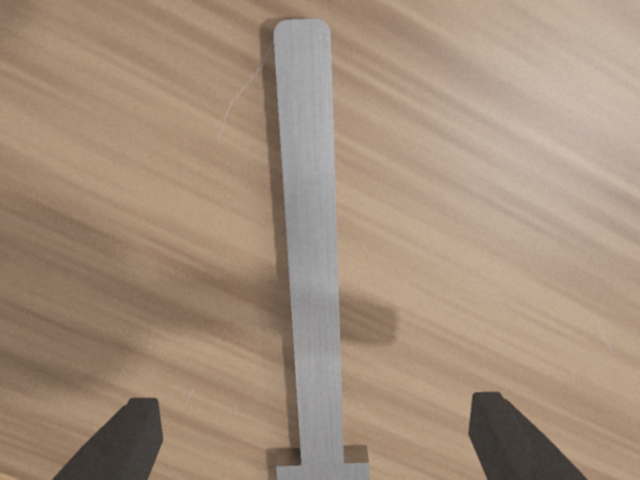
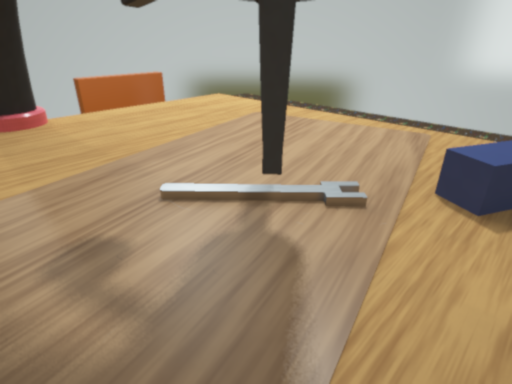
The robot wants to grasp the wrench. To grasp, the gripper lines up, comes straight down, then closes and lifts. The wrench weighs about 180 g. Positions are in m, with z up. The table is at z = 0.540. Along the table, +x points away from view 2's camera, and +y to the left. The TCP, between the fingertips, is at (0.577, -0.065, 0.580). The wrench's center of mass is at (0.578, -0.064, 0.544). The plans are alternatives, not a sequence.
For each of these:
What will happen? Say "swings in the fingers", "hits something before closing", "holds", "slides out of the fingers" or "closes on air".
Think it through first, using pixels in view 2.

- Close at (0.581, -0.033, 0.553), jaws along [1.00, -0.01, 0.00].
Open fingertips: (230, 202) and (236, 165)
Their height above the table: 0.013 m
Way in: clear.
Between the pads: nothing. They close 0.005 m short of it.
Answer: closes on air

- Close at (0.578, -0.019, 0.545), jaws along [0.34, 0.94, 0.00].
Open fingertips: (178, 184) and (260, 198)
Their height above the table: 0.005 m
Way in: a finger hits the wrench at (173, 184).
Answer: hits something before closing
